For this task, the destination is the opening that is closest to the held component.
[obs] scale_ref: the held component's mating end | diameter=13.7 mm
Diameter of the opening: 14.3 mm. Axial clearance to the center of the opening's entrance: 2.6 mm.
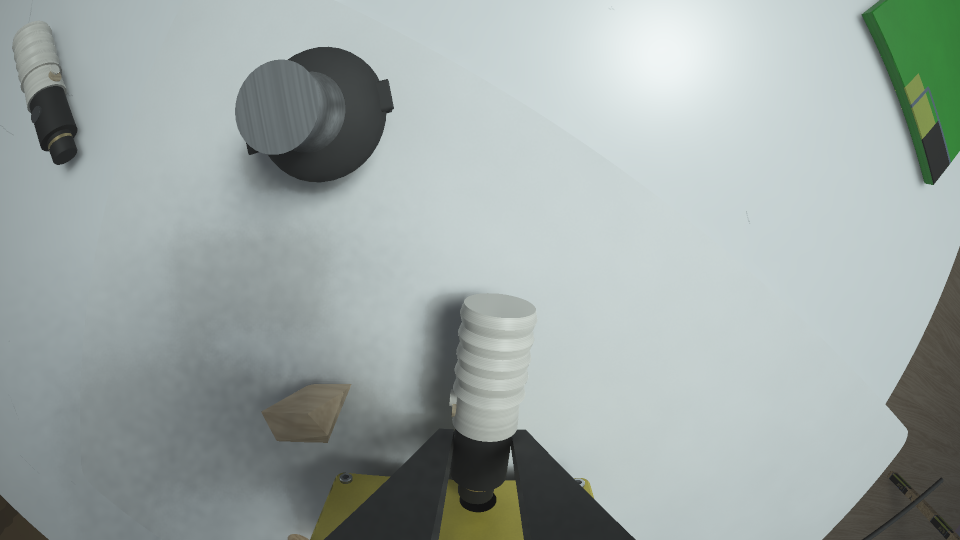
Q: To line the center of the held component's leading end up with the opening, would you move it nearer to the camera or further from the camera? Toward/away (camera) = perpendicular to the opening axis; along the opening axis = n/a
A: Nearer
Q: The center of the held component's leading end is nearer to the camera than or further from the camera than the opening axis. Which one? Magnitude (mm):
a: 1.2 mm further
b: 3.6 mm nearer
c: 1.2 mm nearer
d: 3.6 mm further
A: a
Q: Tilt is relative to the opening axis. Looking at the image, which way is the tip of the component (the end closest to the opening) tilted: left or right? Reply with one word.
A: left
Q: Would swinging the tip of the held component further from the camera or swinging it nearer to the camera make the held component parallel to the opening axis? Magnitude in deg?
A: 1 degree further
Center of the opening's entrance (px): x=478, y=499
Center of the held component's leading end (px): x=475, y=492
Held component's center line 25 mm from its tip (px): x=482, y=442
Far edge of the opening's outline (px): x=478, y=487
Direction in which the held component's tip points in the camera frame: [-0.10, 0.96, 0.25]
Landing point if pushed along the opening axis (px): x=475, y=497
